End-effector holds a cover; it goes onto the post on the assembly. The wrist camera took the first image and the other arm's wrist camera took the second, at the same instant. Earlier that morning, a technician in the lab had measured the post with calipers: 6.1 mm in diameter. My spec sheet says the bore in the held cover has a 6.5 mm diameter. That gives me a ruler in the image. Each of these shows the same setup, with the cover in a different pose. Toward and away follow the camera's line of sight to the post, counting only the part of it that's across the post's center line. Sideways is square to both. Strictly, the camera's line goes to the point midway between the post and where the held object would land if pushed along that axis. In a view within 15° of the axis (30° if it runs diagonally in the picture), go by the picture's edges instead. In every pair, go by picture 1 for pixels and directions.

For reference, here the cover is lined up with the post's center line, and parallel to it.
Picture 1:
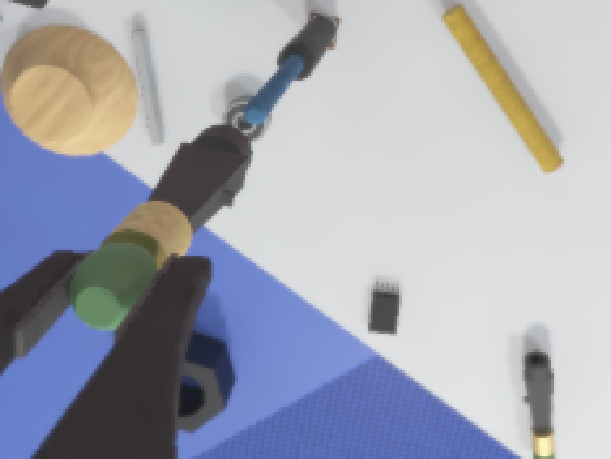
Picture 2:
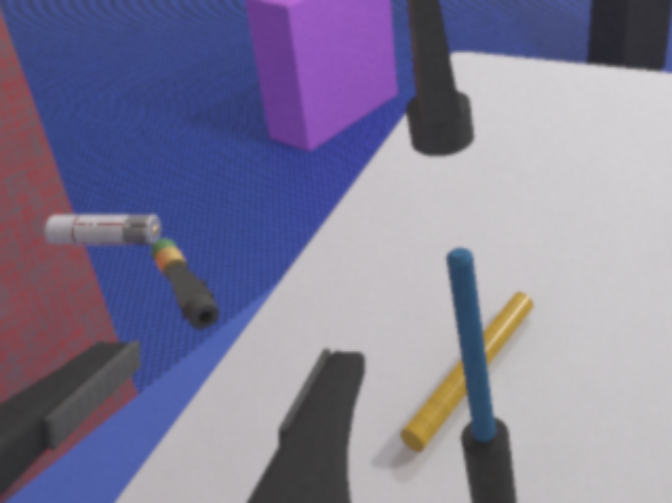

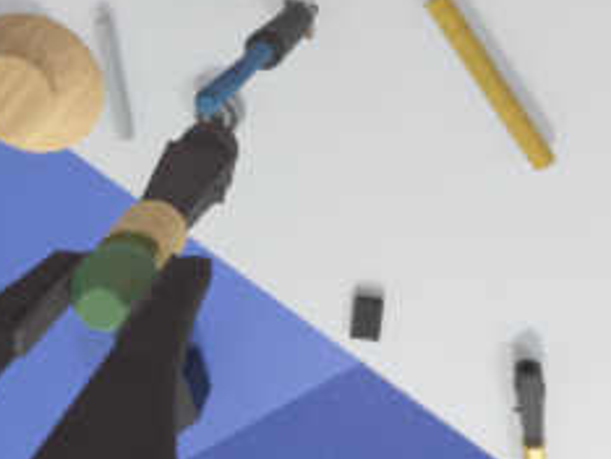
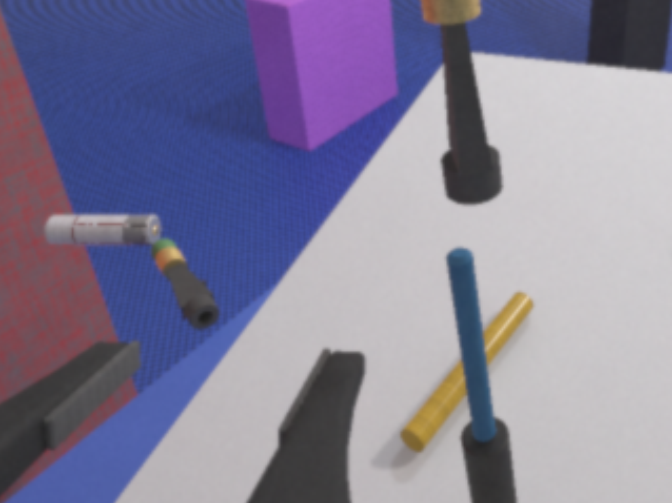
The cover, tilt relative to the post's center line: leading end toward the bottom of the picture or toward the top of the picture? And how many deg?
up, 0.8 degrees

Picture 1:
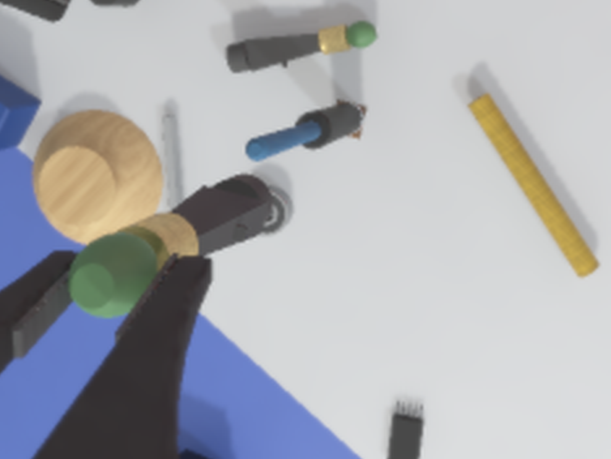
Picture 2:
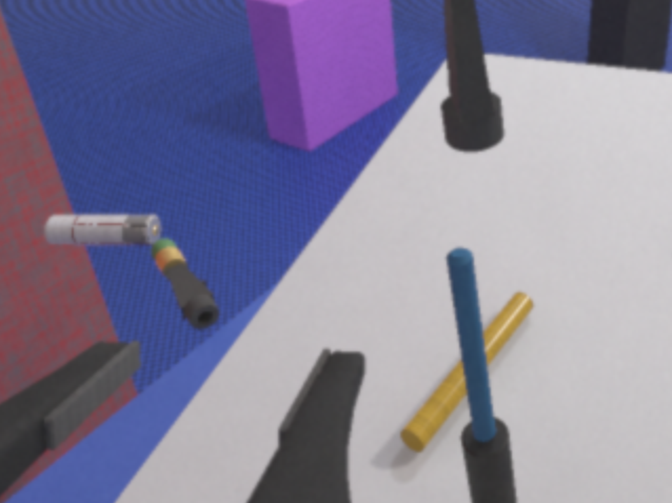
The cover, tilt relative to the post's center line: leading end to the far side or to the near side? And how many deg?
0.0 degrees
